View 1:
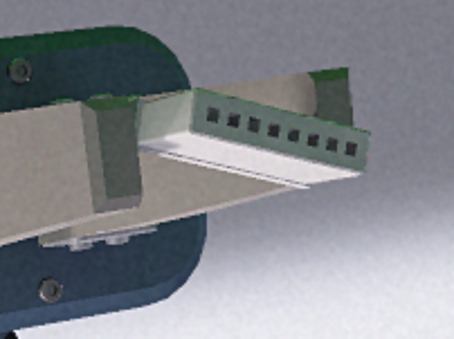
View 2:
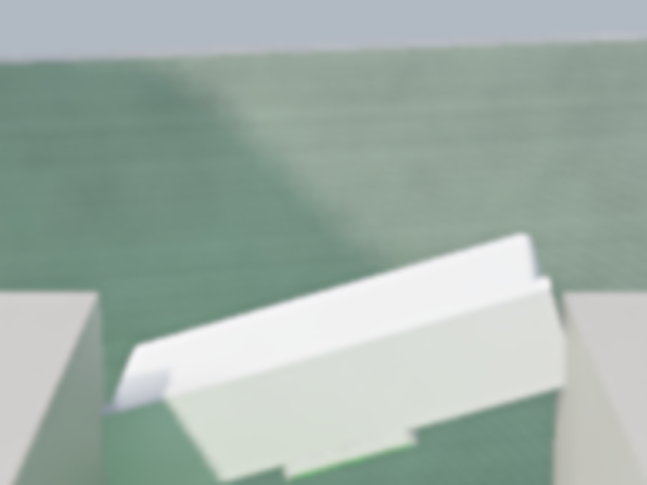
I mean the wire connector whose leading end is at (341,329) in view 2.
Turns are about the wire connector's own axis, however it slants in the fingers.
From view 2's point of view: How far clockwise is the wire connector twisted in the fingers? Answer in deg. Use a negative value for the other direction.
-18
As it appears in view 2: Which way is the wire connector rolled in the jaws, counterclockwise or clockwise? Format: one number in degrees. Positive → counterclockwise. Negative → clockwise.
18
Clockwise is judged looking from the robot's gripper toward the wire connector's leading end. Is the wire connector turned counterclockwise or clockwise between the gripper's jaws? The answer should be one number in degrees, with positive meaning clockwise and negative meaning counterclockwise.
-18
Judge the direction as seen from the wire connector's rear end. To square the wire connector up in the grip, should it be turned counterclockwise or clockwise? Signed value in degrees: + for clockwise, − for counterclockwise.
18
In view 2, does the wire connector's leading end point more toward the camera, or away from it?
away
